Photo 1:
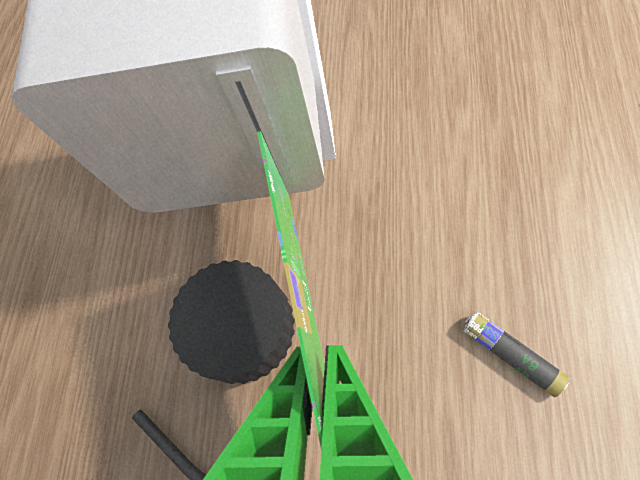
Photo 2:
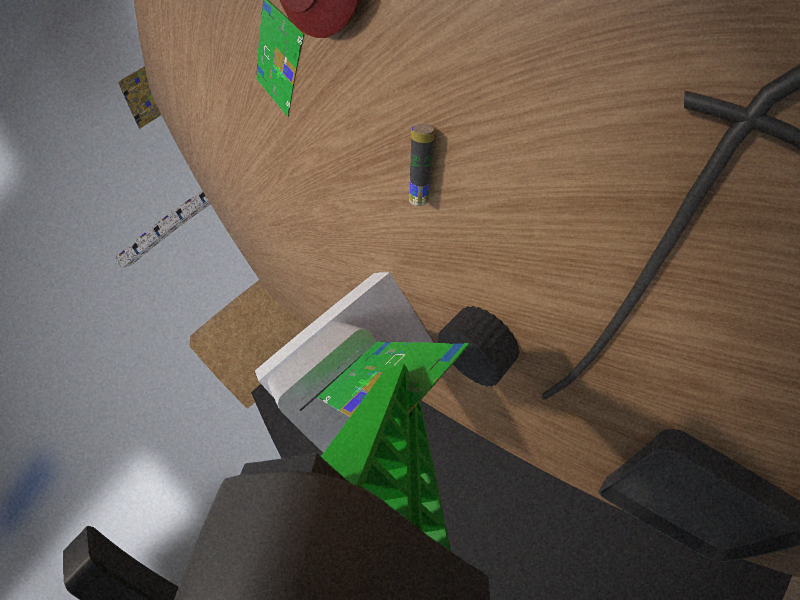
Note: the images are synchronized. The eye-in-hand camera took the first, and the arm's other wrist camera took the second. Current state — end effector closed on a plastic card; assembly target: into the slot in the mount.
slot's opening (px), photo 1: (262, 139)
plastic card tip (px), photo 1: (275, 169)
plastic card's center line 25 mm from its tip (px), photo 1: (290, 240)
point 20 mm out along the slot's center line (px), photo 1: (265, 197)
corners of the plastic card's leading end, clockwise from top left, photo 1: (258, 133), (261, 133), (288, 195), (286, 195)
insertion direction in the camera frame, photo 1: [-0.09, -0.93, 0.36]
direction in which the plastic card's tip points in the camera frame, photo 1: [-0.21, -0.94, 0.26]
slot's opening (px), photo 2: (331, 382)
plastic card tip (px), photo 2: (348, 369)
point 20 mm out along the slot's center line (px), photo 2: (342, 392)
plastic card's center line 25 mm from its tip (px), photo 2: (365, 373)
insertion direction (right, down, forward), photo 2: [-0.51, -0.06, 0.86]
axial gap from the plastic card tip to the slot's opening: 3 mm
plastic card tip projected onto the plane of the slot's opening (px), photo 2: (346, 367)
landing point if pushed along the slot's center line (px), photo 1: (275, 161)

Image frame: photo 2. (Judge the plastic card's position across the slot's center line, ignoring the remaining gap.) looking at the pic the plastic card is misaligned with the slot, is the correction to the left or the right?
to the left

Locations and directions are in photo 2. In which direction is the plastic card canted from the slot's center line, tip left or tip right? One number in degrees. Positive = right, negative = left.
-2

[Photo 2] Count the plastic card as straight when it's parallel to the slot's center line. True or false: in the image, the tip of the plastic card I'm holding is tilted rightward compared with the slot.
False

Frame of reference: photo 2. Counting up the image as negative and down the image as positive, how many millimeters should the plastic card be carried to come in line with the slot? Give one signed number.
+9 mm

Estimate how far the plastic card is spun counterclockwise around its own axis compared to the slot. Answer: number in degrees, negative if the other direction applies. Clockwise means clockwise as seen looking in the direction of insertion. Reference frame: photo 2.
-1

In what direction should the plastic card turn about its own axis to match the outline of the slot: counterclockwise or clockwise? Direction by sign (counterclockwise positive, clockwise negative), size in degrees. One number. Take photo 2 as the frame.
+1

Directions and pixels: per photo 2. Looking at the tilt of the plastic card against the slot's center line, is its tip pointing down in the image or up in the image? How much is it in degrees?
9° down

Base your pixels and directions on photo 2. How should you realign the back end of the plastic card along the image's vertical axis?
Tilt it down

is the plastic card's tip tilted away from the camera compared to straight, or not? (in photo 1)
no

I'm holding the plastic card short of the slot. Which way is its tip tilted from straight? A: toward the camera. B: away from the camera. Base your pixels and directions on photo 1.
A

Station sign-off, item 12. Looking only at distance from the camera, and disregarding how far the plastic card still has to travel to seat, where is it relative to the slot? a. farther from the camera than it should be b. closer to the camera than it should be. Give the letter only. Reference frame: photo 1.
a

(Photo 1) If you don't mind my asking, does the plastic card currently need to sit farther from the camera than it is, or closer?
closer

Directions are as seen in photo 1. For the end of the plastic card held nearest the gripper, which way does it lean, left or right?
right

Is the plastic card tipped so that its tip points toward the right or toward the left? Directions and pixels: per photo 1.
Its tip points toward the left.
